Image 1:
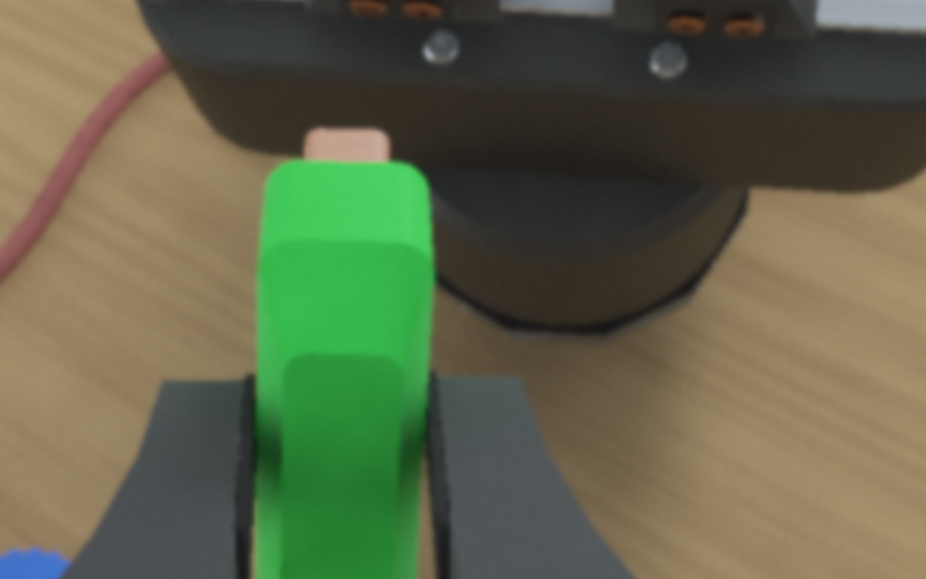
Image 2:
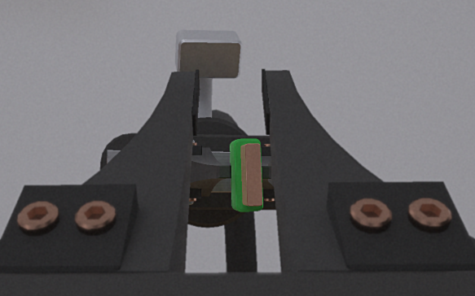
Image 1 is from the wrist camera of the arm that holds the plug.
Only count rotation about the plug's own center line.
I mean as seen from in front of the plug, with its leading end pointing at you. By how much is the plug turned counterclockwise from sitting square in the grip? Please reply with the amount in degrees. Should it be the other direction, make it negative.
2
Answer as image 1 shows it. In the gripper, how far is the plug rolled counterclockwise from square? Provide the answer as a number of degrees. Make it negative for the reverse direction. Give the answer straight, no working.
-2
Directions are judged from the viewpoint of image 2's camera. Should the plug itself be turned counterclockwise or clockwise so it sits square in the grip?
clockwise
